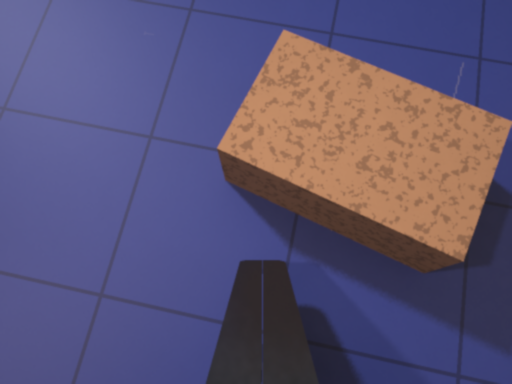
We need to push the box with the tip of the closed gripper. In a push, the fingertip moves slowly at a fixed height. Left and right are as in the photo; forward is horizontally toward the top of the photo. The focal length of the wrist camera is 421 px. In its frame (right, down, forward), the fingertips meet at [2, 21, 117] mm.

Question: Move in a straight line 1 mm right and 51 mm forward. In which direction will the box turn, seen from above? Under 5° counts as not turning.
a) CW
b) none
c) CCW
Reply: a
